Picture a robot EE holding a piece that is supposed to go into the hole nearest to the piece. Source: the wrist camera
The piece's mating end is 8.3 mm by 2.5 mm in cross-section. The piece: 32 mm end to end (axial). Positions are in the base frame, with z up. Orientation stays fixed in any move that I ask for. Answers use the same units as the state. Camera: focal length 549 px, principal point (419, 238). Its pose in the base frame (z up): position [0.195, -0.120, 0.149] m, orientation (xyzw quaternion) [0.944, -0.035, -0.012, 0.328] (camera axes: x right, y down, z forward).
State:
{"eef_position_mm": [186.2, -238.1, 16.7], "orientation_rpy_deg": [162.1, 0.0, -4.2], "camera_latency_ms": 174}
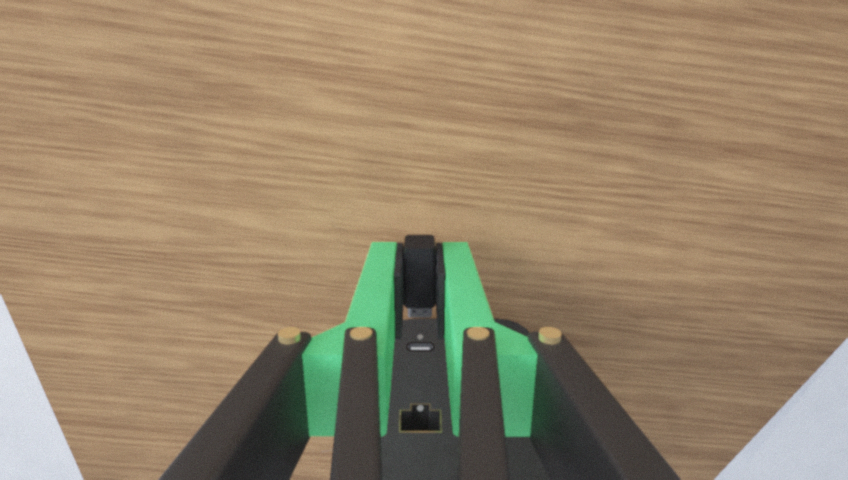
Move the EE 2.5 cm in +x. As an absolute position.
[211.2, -238.1, 16.7]

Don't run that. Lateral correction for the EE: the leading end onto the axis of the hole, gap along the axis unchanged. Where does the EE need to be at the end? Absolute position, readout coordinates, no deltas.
[186.4, -238.1, 16.6]
